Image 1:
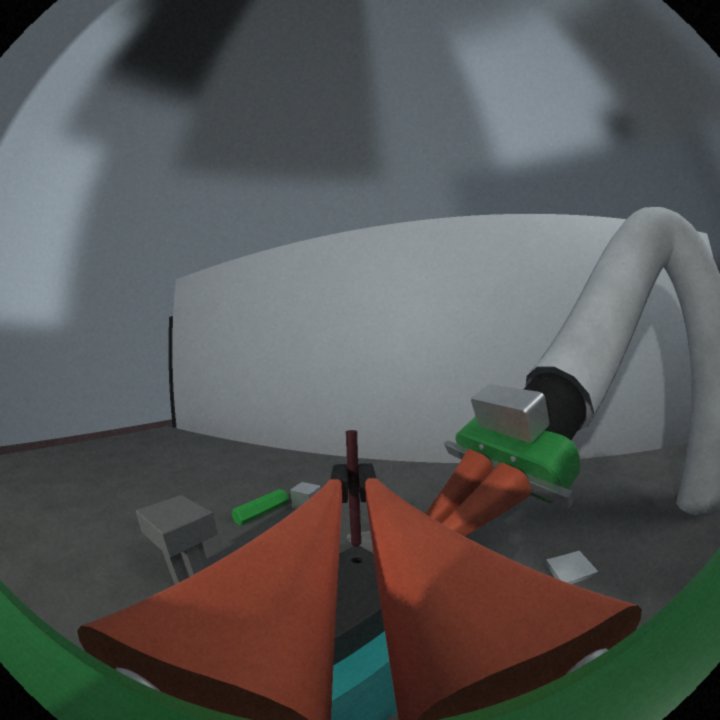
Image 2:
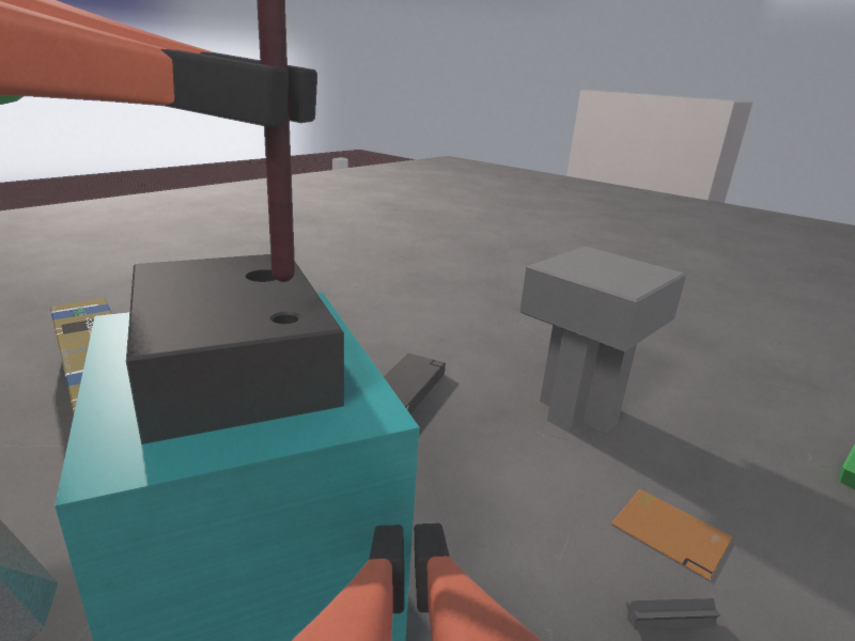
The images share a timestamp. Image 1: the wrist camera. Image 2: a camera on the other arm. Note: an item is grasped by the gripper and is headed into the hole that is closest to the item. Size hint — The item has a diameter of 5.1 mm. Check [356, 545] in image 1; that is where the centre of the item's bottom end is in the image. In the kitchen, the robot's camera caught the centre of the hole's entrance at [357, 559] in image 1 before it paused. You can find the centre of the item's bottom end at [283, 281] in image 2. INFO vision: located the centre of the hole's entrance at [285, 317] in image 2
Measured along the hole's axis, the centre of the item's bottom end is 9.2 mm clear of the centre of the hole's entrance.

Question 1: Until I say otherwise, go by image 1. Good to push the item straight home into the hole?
Yes. It's lined up and straight, so guide it straight in.
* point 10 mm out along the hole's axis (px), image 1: [356, 544]
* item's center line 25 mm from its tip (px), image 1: [354, 504]
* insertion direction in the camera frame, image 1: [0.03, 1.00, -0.01]
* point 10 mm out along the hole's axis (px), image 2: [283, 277]
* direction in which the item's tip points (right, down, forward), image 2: [-0.06, 0.91, 0.41]
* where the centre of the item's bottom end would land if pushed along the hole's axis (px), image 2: [285, 317]
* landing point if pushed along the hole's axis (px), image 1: [357, 559]
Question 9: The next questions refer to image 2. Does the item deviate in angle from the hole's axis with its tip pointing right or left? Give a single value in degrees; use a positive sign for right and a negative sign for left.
0
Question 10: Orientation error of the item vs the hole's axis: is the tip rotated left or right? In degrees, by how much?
0°
